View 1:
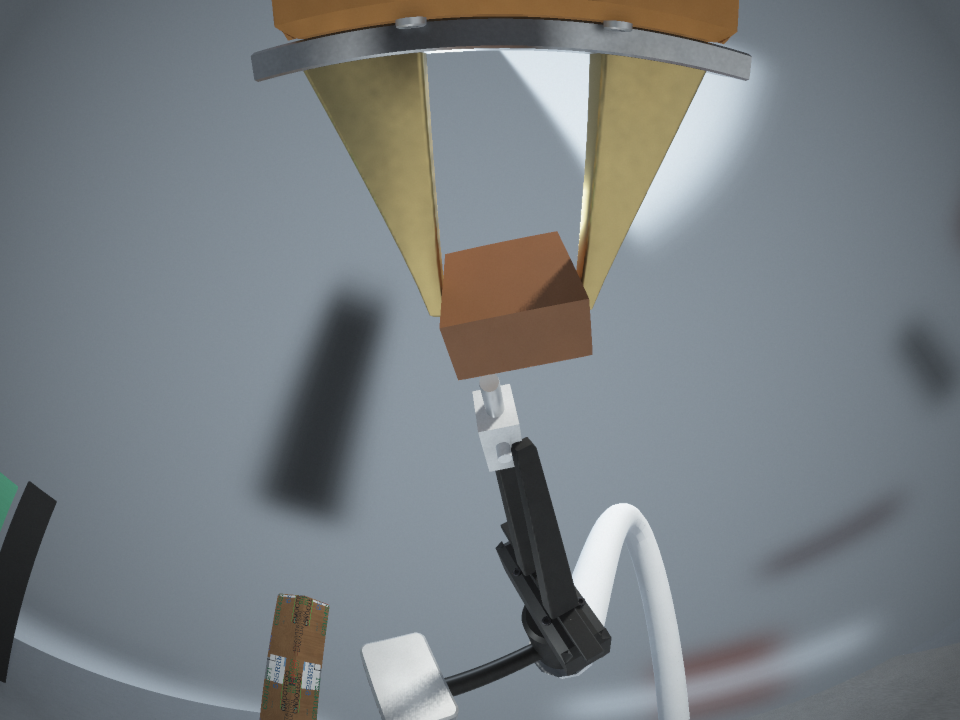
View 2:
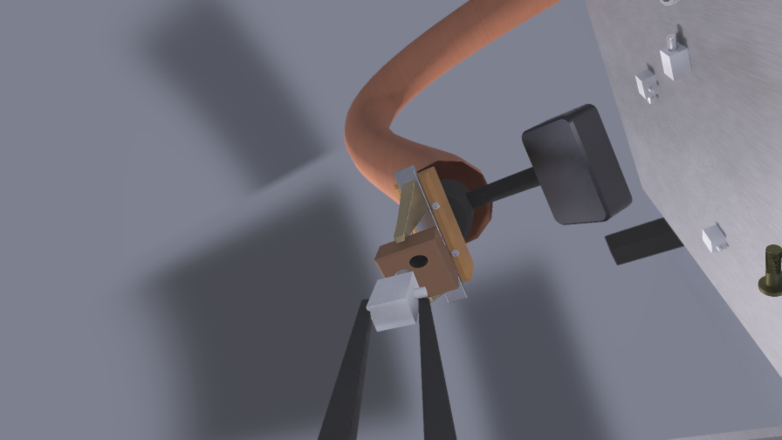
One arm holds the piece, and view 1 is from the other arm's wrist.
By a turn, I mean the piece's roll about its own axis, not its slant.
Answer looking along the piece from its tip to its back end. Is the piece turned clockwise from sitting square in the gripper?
yes

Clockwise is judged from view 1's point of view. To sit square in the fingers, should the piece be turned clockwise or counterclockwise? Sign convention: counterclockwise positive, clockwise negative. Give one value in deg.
+18

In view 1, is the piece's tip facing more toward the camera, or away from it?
toward

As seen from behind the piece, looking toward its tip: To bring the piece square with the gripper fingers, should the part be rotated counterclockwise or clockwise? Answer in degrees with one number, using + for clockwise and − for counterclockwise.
+18
